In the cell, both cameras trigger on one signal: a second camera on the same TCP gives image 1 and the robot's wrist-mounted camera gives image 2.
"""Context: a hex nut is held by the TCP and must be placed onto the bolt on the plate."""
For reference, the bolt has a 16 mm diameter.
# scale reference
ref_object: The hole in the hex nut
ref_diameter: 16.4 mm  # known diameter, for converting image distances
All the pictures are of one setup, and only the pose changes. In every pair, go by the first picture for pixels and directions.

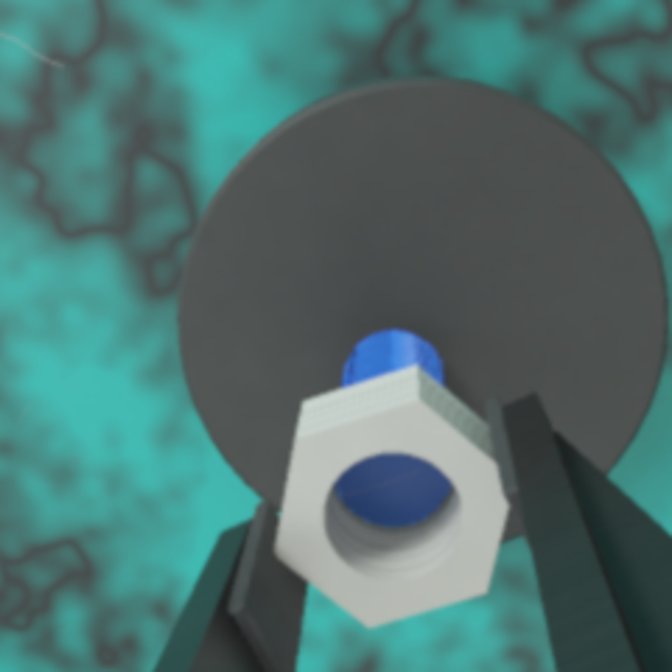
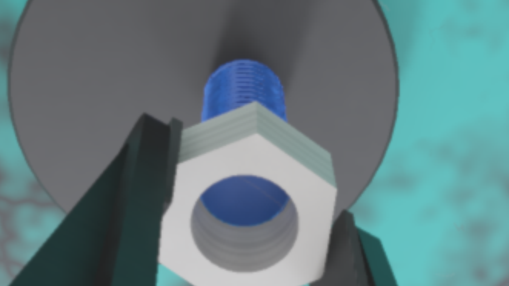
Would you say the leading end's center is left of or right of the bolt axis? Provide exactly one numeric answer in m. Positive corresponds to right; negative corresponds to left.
0.0000

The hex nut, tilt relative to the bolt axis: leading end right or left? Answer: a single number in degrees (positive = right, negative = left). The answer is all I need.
0

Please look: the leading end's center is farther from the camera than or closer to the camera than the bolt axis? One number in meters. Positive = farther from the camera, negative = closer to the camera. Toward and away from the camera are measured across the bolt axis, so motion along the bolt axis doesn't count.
0.0000

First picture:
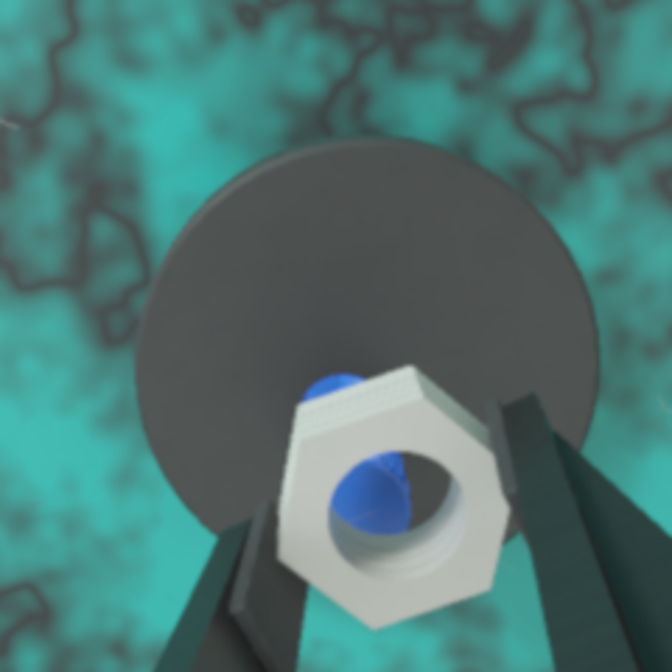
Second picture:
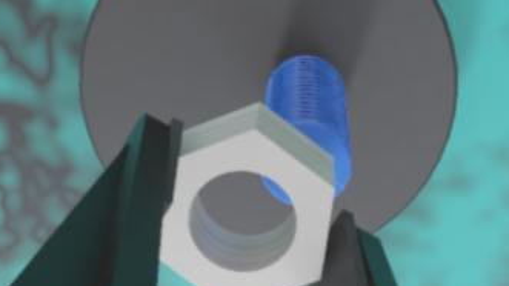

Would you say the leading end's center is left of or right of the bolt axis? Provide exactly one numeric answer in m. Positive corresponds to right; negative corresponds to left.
+0.0052

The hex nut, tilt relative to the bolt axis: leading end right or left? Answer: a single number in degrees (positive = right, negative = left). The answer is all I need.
-1

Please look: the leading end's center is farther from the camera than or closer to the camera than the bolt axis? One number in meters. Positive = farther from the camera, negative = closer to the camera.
-0.0076

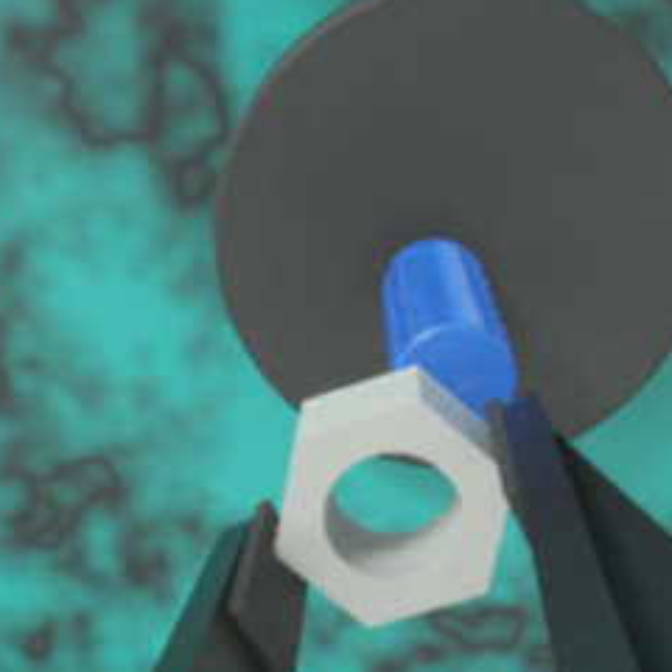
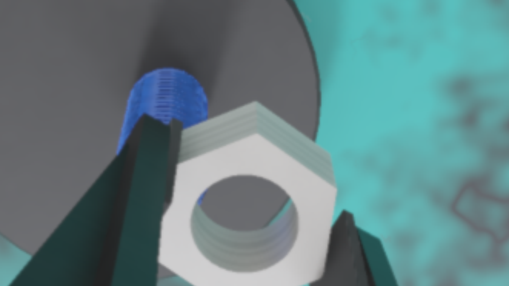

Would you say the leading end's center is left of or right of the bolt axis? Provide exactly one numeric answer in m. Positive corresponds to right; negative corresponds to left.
-0.0094

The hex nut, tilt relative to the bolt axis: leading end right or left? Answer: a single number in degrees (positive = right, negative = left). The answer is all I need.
+2

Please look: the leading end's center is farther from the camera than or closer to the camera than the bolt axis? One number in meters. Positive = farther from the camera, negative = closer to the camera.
+0.0099
